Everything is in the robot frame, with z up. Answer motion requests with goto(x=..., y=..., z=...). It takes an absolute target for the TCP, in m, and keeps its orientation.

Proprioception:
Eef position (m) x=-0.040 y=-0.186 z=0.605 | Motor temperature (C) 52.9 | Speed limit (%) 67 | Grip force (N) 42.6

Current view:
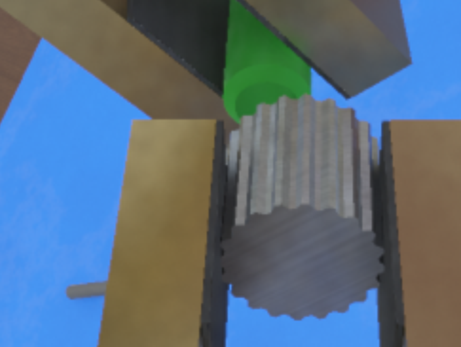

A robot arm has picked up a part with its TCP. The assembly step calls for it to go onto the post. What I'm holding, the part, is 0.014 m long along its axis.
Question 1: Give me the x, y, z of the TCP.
x=-0.040 y=-0.186 z=0.605
